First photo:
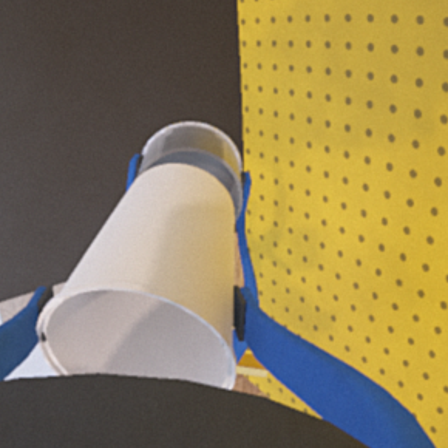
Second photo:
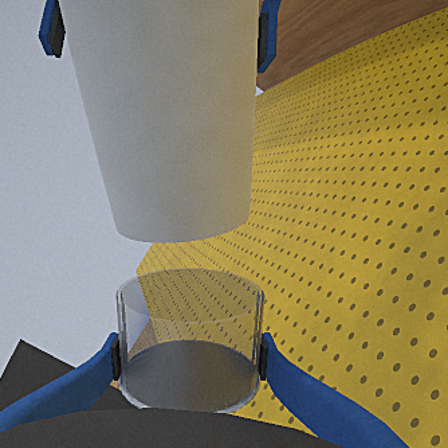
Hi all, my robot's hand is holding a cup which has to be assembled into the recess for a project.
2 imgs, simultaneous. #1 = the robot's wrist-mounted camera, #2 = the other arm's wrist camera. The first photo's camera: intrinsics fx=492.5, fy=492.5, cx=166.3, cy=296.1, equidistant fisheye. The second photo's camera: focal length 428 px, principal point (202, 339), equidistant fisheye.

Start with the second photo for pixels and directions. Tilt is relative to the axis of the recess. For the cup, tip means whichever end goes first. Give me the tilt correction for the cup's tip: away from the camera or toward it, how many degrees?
Toward the camera, 8°

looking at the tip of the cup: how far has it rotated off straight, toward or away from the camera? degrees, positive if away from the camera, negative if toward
+8°

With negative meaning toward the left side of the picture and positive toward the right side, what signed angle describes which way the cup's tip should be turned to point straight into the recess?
-6°

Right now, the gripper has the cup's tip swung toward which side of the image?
Right

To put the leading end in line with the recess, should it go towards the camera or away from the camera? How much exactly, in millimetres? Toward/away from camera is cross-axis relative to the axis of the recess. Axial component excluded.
towards, 6 mm
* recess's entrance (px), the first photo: (187, 199)
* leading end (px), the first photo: (180, 211)
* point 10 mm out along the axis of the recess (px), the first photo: (187, 209)
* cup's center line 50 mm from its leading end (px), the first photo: (153, 297)
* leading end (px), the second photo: (182, 215)
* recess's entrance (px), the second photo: (190, 291)
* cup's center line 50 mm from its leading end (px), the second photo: (166, 62)
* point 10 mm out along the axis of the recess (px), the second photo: (190, 262)
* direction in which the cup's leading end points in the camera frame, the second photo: [0.08, 0.80, 0.59]
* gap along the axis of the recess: 24 mm
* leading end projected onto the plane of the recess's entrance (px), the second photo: (182, 284)
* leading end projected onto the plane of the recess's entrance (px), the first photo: (183, 186)

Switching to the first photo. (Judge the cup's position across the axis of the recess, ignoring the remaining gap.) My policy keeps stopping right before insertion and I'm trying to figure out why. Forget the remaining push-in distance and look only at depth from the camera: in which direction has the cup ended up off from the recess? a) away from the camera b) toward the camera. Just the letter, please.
b

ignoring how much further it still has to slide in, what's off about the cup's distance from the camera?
it's too close
